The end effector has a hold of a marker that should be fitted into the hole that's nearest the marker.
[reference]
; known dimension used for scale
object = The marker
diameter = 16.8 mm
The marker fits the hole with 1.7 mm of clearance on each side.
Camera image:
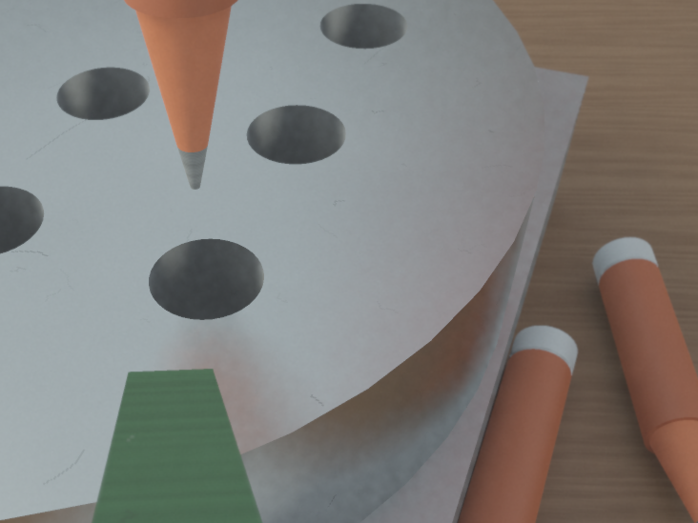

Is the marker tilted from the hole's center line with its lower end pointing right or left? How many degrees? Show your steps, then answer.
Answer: Lower end at (195, 186)
20 mm back along its center line: (187, 75)
If it were straight, that would be at (184, 80)
The difference has a component of 4.4 px right
At about 6.67 px/mm, that's 4.4 / 6.67 = 0.7 mm
Its rear end leans asin(0.7 / 20) = 2° that way, so its lower end points left
Answer: Left, 2 degrees
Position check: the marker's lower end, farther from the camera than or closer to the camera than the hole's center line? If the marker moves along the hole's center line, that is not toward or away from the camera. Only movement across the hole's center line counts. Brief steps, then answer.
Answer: Lower end at (195, 186), hole at (206, 277)
Gap along the axis ≈ 15.1 mm
Pushed straight in, it lands at (202, 253)
Its miss has a component of 24.2 px farther from the camera
Scale that way ≈ 3.89 px/mm
Offset = 24.2 / 3.89 = 6.2 mm
Answer: Farther
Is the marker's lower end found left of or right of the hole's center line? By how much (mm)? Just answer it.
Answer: Left, 0.3 mm
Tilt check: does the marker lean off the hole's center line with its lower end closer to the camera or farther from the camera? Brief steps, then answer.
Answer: Lower end at (195, 186)
20 mm back along its center line: (187, 75)
If it were straight, that would be at (184, 80)
The difference has a component of 5.0 px farther from the camera
At about 3.69 px/mm, that's 5.0 / 3.69 = 1.4 mm
Its rear end leans asin(1.4 / 20) = 4° that way, so its lower end points closer to the camera
Answer: Closer
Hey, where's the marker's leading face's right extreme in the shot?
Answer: (200, 186)
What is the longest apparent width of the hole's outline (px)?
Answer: 115 px
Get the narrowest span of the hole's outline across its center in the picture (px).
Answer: 80 px
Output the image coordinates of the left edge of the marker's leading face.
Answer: (190, 186)
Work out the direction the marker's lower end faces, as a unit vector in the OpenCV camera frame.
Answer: [0.01, 0.70, 0.71]
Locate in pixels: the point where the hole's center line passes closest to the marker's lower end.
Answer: (199, 210)
